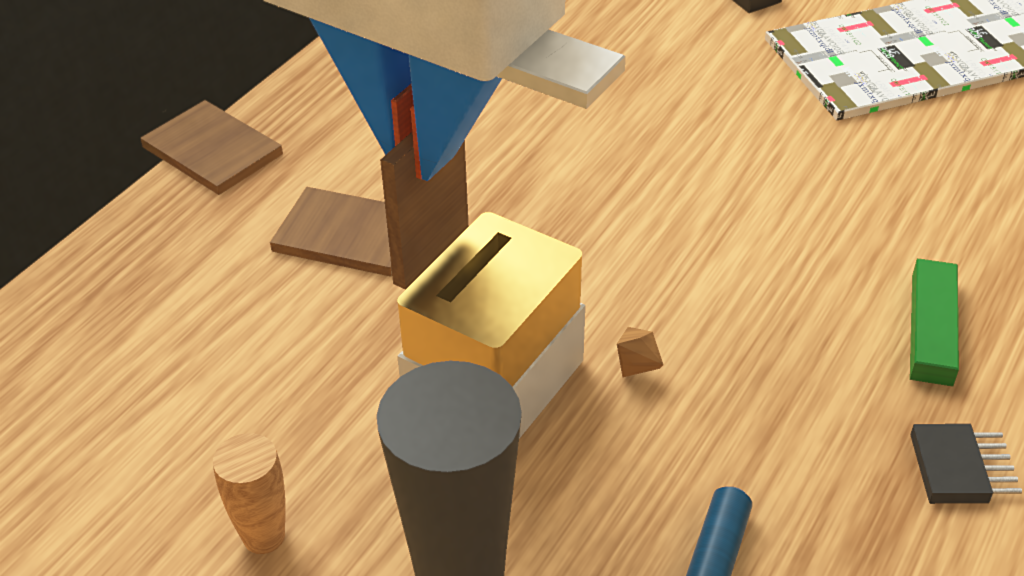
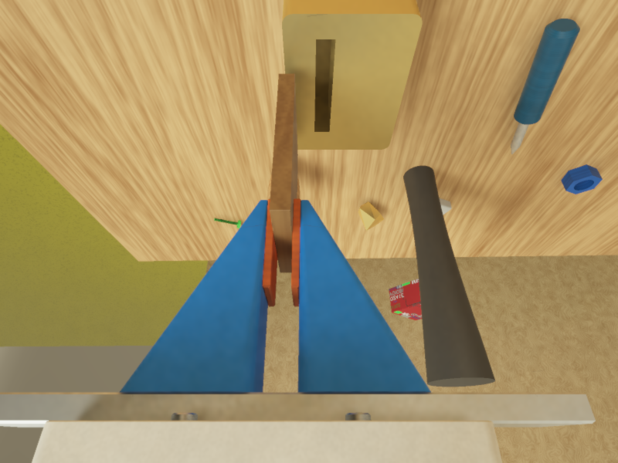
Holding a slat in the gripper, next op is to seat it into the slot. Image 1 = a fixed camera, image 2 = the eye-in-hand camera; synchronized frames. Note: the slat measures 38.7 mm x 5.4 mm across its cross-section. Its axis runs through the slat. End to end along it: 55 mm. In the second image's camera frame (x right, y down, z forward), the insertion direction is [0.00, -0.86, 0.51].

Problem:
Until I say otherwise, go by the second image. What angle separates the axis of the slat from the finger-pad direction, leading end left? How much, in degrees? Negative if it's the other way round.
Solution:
0.0
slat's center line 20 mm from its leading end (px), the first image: (428, 212)
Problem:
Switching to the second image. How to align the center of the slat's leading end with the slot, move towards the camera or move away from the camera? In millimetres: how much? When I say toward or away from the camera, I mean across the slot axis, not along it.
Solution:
8 mm towards
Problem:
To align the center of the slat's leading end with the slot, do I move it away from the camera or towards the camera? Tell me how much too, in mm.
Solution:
8 mm towards
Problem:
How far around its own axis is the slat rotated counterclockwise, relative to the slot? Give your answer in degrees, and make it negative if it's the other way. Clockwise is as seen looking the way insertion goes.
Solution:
0.0
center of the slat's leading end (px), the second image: (289, 118)
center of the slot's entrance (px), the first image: (474, 266)
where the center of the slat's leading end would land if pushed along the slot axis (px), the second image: (289, 109)
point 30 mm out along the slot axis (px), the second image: (325, 152)
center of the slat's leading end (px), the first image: (431, 255)
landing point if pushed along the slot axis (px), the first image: (432, 266)
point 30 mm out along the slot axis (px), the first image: (472, 201)
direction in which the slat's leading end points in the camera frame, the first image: [0.01, 0.72, 0.69]
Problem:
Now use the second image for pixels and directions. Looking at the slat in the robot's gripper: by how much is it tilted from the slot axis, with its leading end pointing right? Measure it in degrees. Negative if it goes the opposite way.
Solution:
0.0
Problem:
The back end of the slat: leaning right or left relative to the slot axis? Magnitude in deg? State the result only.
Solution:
0.0°
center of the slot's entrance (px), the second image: (323, 91)
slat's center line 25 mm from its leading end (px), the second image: (287, 169)
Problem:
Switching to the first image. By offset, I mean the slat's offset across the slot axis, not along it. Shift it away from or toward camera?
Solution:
Toward
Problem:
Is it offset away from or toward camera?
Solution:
Away
